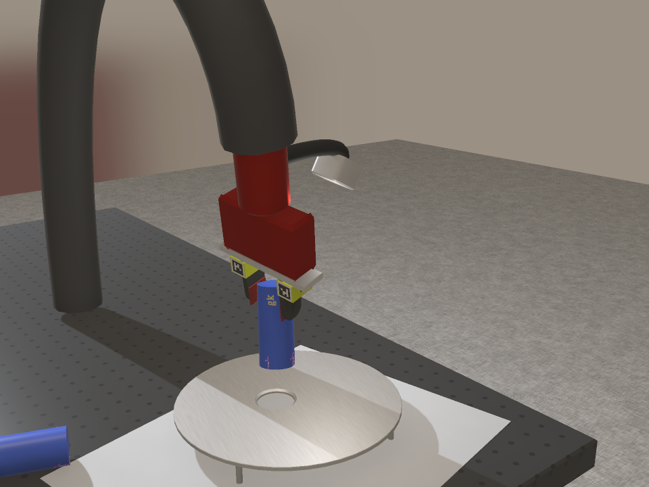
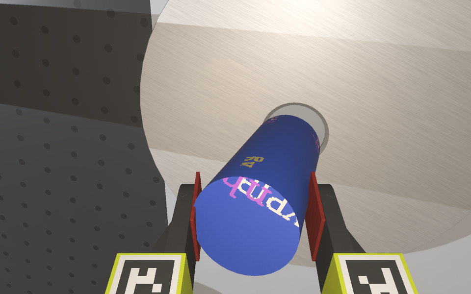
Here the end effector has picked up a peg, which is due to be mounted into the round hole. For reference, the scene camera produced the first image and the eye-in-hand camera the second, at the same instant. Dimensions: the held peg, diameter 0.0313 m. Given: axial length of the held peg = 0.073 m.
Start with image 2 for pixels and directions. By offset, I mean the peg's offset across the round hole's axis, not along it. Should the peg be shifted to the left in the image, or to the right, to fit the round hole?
It should be shifted to the right.
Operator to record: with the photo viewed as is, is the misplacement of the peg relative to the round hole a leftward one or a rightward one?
Leftward
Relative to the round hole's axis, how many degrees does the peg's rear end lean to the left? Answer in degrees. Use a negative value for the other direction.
6.5
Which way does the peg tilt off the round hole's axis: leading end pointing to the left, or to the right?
right
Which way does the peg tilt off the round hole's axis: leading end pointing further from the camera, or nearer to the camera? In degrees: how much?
further, 6.3 deg
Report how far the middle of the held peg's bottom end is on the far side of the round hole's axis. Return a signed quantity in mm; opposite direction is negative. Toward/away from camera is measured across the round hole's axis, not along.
-6.4
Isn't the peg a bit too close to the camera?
Yes
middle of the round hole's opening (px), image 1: (275, 398)
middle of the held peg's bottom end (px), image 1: (277, 364)
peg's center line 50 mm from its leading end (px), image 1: (275, 308)
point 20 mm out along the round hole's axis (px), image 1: (275, 378)
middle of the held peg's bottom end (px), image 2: (285, 147)
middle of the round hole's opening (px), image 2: (294, 134)
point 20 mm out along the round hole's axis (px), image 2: (292, 150)
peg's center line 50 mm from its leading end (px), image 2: (261, 193)
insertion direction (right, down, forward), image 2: [0.18, -0.42, 0.89]
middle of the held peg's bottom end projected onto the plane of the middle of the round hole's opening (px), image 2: (289, 123)
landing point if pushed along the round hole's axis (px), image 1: (278, 394)
